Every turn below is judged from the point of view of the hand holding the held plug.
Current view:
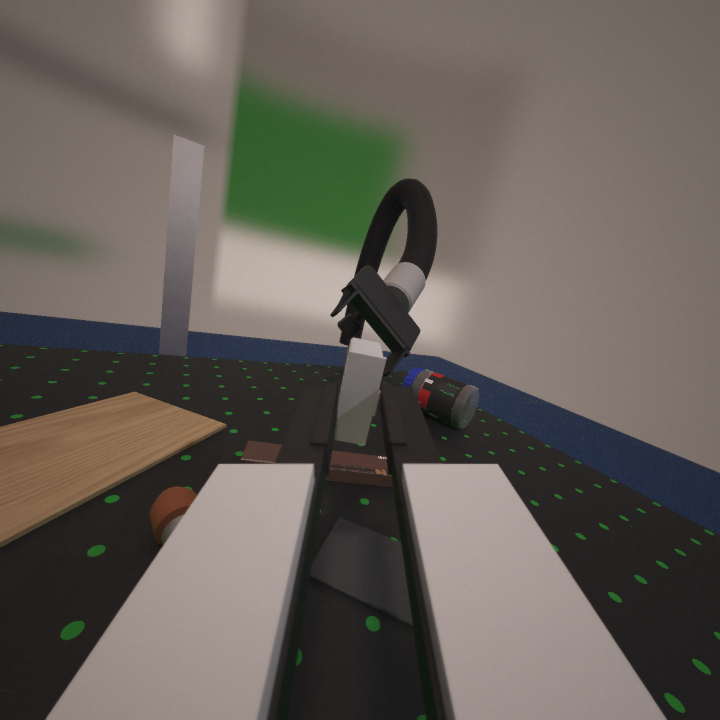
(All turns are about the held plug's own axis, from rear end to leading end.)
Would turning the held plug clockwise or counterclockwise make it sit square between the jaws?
counterclockwise
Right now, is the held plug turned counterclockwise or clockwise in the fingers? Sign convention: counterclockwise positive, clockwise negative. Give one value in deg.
-12
